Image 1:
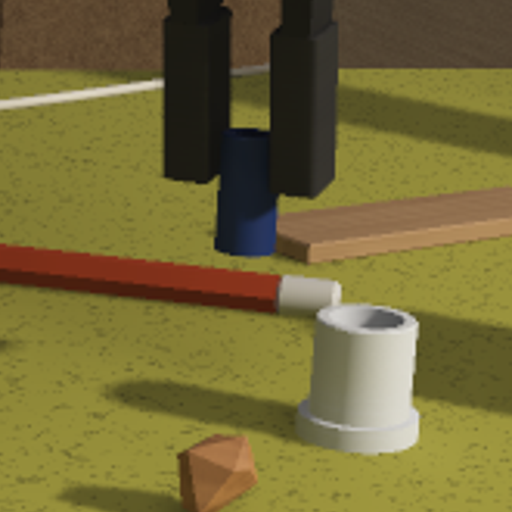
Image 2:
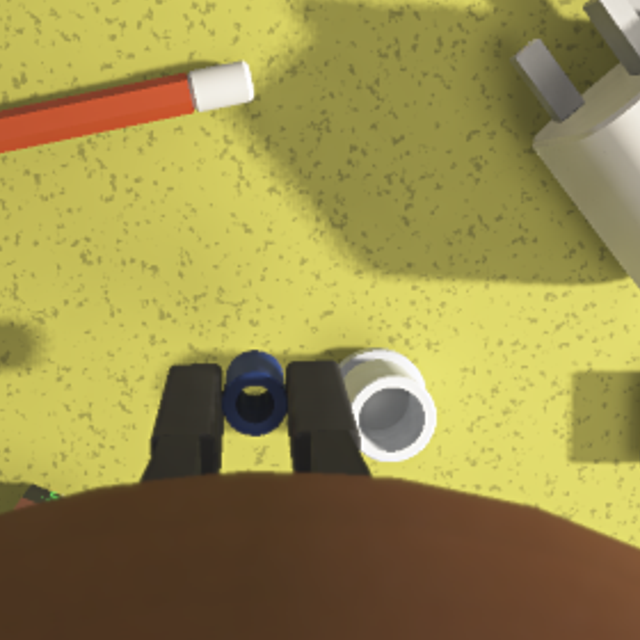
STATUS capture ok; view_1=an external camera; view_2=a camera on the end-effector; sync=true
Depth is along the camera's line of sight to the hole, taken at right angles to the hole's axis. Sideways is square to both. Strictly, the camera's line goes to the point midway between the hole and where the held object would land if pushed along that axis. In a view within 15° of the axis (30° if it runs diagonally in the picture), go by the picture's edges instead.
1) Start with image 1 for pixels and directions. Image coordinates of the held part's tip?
(244,249)
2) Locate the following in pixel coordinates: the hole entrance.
(367,317)
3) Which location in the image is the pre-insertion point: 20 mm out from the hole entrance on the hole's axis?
(376,215)
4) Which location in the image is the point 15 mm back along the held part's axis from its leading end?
(249,174)
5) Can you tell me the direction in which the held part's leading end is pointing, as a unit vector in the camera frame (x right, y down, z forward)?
[-0.09, 0.98, 0.17]
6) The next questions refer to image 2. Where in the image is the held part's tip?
(254,378)
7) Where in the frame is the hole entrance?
(391,419)
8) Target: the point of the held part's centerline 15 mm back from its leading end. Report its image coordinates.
(254,394)
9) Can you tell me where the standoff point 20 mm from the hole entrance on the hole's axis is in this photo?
(410,447)
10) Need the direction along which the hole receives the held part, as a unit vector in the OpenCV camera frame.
[-0.05, -0.20, 0.98]
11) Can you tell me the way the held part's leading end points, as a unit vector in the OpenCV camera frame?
[-0.03, -0.18, 0.98]
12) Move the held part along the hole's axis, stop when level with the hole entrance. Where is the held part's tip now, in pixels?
(254,372)
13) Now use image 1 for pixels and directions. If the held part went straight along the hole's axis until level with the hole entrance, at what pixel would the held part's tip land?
(242,280)
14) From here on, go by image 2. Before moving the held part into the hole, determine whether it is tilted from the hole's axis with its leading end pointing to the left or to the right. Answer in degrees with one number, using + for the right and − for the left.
1
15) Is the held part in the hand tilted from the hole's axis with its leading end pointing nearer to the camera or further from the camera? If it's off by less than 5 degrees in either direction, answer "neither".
neither
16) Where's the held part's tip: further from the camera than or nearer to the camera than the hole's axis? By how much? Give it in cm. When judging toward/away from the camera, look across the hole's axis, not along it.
nearer, 2.16 cm
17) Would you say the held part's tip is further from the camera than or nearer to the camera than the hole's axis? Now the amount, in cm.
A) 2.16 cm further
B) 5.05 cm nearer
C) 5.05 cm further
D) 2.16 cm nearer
D
